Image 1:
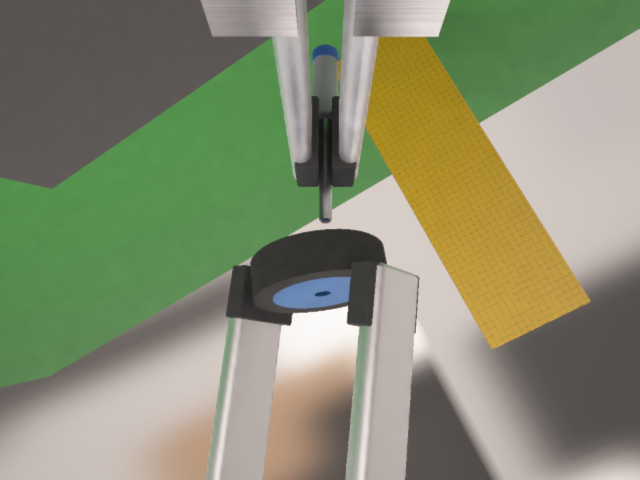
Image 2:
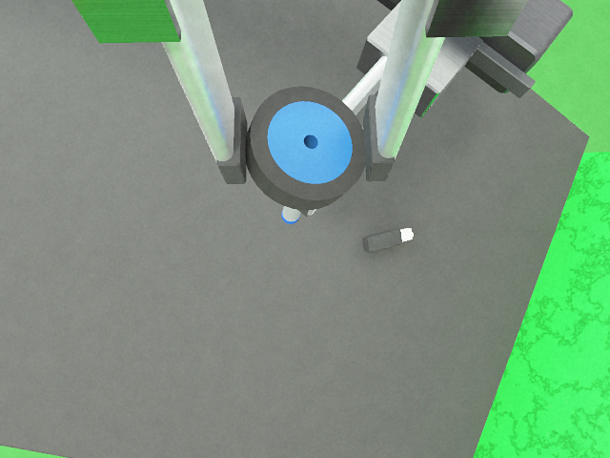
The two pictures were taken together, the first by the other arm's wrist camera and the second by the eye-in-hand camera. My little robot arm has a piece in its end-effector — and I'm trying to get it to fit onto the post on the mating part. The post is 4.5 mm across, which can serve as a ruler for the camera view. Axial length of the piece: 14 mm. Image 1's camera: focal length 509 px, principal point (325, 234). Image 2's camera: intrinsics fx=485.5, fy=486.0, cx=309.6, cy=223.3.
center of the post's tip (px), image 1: (325, 222)

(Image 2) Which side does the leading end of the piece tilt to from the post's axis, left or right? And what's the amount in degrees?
10 degrees left

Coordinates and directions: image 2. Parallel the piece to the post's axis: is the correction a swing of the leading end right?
yes
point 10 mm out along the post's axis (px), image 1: (325, 250)
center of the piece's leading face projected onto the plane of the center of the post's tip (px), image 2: (297, 166)
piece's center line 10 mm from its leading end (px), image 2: (308, 145)
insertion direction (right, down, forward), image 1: [0.00, -0.96, 0.30]
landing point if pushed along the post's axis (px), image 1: (317, 223)
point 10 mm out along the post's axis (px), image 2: (308, 158)

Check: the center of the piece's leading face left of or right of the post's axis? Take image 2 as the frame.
left

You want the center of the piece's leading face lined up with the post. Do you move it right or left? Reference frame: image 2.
right
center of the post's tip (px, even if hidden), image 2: (305, 168)
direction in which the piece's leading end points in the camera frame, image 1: [-0.14, -0.91, 0.39]
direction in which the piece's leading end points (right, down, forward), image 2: [-0.30, 0.25, 0.92]
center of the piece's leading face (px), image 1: (317, 255)
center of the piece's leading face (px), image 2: (300, 155)
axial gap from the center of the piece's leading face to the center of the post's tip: 11.5 mm
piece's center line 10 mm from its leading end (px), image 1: (321, 283)
